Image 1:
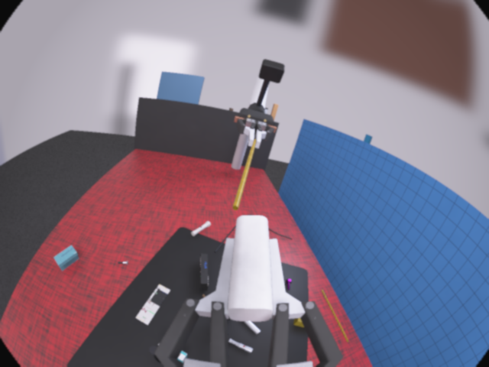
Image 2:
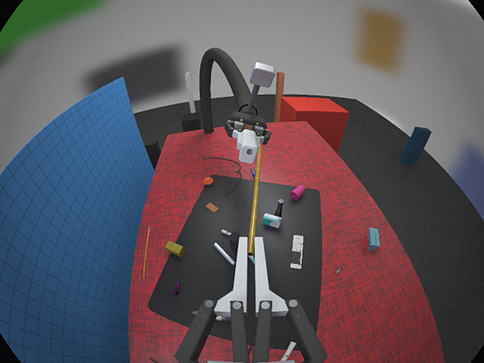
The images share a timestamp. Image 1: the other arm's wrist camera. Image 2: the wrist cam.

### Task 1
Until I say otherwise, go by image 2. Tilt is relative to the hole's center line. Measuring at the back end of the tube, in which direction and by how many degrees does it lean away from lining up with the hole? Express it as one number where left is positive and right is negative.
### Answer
+6°
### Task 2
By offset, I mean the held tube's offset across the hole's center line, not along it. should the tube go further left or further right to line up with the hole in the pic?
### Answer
further left
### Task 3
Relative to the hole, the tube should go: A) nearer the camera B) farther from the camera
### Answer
B
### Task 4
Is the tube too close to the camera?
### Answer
Yes.
